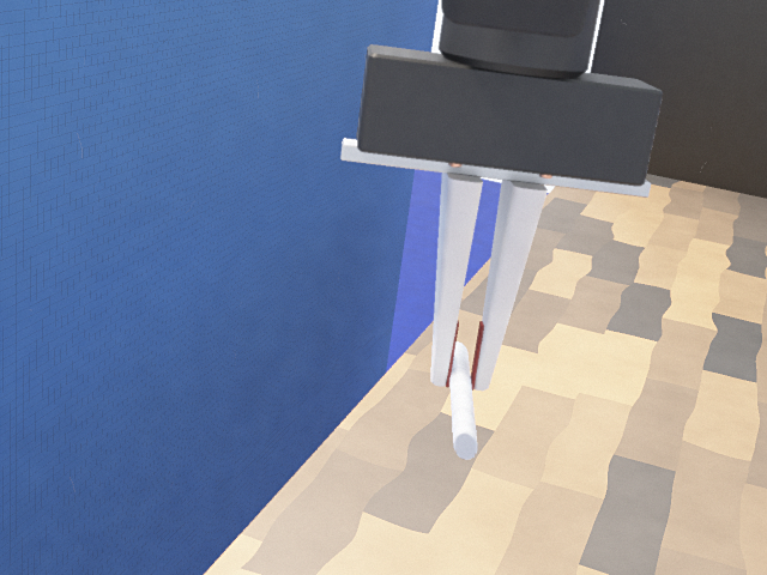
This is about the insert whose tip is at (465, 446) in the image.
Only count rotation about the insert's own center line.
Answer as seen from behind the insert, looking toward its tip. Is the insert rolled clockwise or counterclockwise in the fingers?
Clockwise

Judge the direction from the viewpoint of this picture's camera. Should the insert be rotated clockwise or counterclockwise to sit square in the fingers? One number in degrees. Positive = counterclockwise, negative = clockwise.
-21.4

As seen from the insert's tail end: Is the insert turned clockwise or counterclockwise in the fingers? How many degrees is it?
Clockwise, 21.4°
